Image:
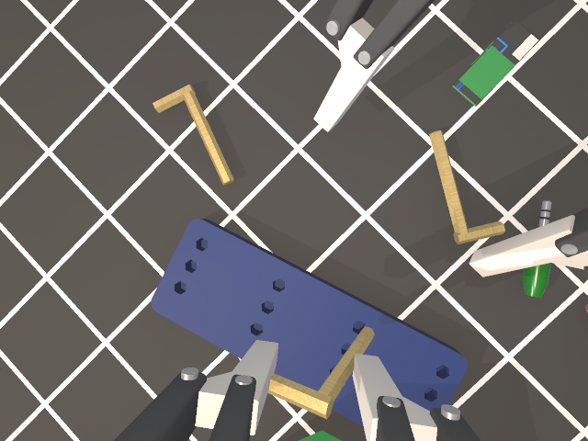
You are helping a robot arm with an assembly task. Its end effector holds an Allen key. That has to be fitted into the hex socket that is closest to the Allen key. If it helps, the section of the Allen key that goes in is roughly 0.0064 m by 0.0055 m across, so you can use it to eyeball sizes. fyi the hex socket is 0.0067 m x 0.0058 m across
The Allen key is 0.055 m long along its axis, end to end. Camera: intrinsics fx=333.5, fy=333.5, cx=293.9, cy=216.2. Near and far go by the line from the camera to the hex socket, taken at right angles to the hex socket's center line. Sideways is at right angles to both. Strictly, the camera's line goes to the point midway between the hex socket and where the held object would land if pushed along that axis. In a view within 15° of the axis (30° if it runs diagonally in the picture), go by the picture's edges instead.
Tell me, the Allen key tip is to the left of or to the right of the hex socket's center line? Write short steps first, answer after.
Tip at (368, 332), hex socket at (359, 327)
Gap along the axis ≈ 7.1 mm
Pushed straight in, it lands at (366, 327)
Its miss has a component of 6.6 px to the right
Scale that way ≈ 2.13 px/mm
Offset = 6.6 / 2.13 = 3.1 mm
=> Right
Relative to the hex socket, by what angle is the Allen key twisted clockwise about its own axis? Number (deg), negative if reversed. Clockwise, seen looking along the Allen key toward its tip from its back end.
-21
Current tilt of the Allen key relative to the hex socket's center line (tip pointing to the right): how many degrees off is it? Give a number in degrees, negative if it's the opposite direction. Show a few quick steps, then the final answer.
Tip at (368, 332)
50 mm back along its center line: (323, 399)
If it were straight, that would be at (391, 387)
The difference has a component of 69.2 px to the left
At about 3.21 px/mm, that's 69.2 / 3.21 = 21.6 mm
Its back end leans asin(21.6 / 50) = 26° that way, so its tip points to the right
=> 26
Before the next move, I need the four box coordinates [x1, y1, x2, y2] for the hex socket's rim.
[352, 320, 365, 334]
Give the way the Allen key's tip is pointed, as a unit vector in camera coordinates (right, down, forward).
[0.48, -0.13, 0.87]
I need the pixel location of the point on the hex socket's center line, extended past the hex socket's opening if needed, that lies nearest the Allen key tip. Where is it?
(360, 332)
